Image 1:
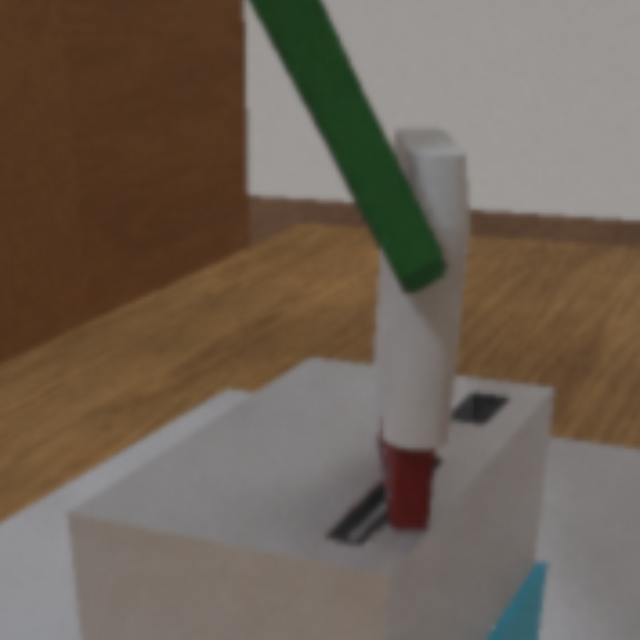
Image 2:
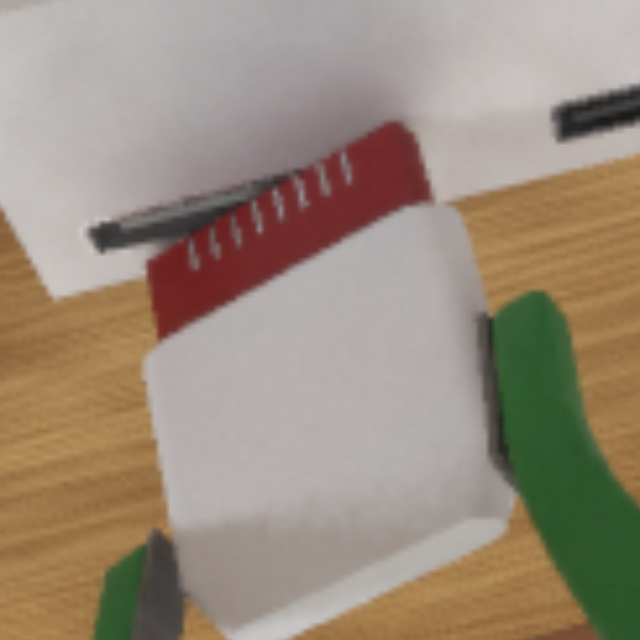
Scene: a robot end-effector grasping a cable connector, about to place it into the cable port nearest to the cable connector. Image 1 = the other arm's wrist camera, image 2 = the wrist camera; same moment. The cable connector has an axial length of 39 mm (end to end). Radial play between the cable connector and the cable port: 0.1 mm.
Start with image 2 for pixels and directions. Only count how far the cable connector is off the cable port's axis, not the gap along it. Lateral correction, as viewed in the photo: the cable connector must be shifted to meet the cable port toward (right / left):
Left
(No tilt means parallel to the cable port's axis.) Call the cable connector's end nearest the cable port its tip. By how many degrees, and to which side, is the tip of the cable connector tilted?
2° to the left
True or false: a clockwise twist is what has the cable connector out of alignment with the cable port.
False
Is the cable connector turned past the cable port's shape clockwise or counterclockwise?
counterclockwise
